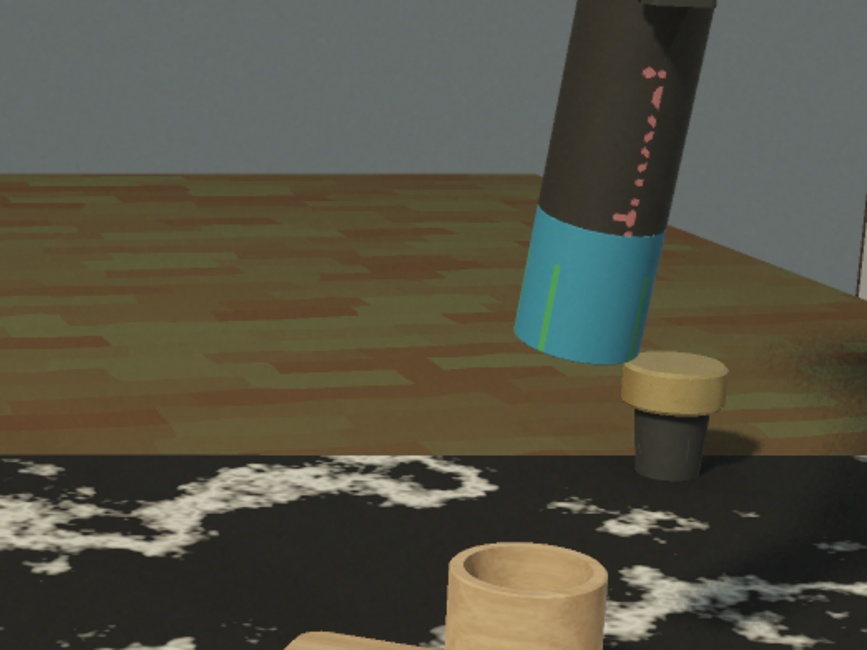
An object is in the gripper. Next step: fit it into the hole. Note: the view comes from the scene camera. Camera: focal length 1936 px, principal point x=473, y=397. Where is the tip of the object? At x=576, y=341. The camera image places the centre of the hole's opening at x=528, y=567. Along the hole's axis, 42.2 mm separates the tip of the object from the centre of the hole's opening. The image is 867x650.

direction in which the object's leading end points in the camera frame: [-0.17, 0.92, 0.36]
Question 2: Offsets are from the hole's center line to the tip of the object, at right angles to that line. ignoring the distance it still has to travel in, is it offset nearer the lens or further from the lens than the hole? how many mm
nearer the lens, 7 mm
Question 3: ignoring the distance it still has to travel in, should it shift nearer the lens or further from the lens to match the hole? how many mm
further from the lens, 7 mm
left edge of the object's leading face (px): x=513, y=330
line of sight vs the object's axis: 70.9 degrees
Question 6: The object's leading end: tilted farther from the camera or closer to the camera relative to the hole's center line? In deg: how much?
farther, 6.6 degrees
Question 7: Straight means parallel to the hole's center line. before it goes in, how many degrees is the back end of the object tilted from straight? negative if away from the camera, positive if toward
+6.6°
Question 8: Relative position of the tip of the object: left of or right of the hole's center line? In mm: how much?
right, 5 mm
